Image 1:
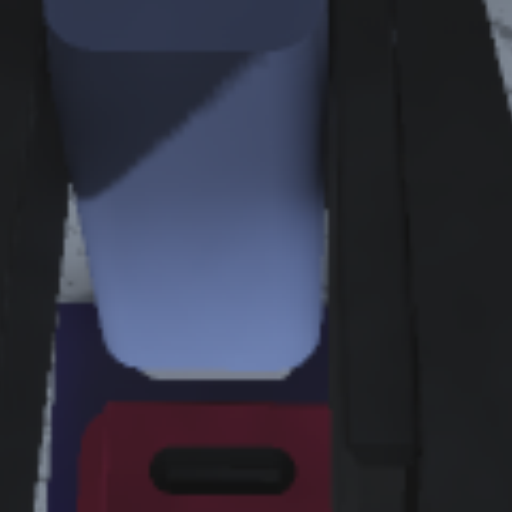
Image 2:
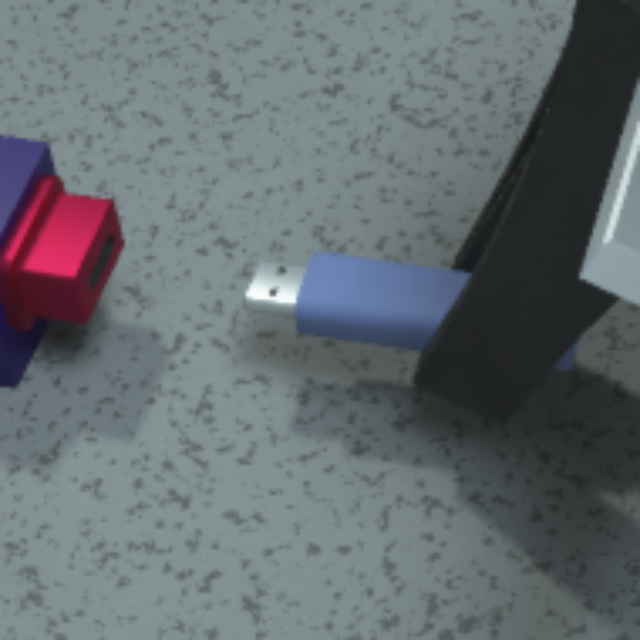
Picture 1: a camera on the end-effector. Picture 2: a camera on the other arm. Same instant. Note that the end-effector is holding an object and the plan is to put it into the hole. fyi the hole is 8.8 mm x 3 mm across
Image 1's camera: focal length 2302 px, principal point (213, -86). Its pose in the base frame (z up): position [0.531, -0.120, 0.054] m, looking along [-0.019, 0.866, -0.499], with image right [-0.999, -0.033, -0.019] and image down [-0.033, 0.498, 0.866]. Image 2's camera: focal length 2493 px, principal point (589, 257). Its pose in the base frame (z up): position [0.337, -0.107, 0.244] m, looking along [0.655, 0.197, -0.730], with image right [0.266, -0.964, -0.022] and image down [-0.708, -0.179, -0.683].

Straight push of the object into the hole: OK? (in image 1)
Yes. It's lined up and straight, so guide it straight in.
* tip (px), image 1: (216, 358)
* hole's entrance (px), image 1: (222, 470)
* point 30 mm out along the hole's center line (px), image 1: (211, 289)
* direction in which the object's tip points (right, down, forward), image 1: [0.03, 0.50, 0.87]
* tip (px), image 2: (253, 284)
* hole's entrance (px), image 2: (101, 261)
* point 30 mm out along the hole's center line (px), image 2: (329, 295)
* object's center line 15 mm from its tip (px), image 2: (368, 301)
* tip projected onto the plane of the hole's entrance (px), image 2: (101, 262)
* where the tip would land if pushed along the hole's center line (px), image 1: (223, 470)
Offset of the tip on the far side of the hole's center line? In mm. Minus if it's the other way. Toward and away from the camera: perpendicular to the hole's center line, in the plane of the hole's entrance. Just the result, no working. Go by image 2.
0.0
